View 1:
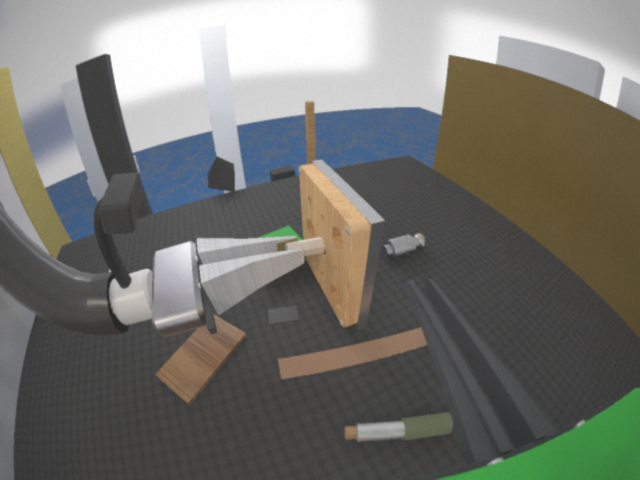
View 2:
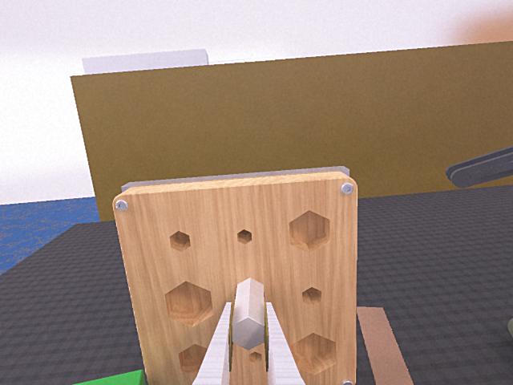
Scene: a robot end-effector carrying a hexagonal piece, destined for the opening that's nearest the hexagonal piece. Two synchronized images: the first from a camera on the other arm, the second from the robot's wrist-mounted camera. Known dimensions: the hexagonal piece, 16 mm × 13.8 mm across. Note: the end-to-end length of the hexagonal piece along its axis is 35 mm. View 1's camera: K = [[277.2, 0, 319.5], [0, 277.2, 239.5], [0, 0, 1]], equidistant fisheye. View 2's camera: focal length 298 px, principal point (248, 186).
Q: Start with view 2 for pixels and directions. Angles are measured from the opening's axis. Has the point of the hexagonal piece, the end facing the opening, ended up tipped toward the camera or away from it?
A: Away from it

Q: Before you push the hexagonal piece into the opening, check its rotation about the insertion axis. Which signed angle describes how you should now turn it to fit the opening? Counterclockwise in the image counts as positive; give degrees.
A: +5°

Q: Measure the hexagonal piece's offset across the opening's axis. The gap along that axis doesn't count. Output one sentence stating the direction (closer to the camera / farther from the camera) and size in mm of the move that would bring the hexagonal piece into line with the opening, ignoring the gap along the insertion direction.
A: Move it 6.4 mm farther from the camera.
